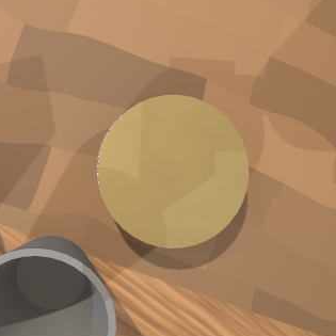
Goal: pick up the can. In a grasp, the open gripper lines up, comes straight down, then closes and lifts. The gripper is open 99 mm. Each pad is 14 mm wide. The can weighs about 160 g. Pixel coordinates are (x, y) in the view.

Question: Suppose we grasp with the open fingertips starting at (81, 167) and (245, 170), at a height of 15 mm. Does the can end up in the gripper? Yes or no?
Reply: Yes
